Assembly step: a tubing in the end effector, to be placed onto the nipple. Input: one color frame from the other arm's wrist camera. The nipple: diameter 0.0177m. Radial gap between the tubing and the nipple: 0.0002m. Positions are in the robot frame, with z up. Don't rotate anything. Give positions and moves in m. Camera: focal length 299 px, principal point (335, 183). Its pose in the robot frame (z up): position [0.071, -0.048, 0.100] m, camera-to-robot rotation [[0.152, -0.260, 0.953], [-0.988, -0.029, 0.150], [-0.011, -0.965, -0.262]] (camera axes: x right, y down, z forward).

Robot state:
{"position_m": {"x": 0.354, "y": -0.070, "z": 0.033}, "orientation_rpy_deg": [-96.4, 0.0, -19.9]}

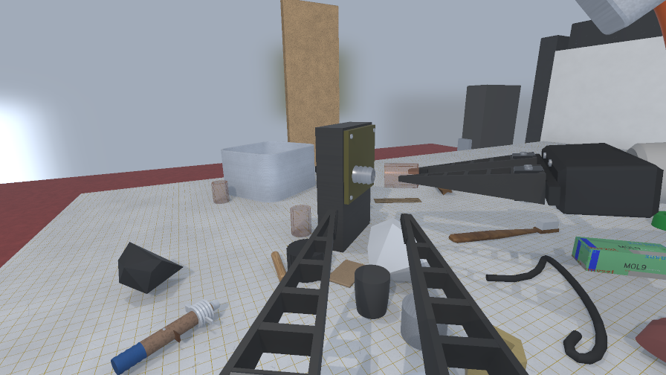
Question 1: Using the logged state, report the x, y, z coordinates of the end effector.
{"x": 0.354, "y": -0.070, "z": 0.033}
